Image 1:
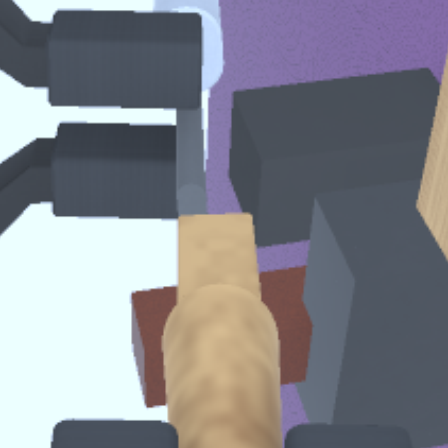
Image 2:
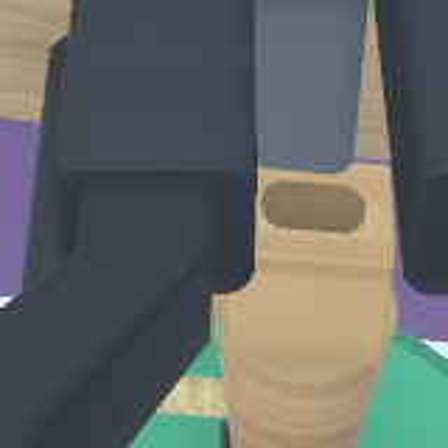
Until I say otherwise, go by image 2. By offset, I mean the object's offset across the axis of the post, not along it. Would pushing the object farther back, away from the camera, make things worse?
Yes
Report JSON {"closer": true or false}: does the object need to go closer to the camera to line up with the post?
{"closer": true}
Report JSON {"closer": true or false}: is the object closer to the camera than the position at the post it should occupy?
{"closer": false}
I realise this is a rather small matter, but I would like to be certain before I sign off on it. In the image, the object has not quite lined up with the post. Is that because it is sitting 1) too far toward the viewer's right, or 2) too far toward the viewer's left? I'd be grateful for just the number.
1
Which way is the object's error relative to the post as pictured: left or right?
Right
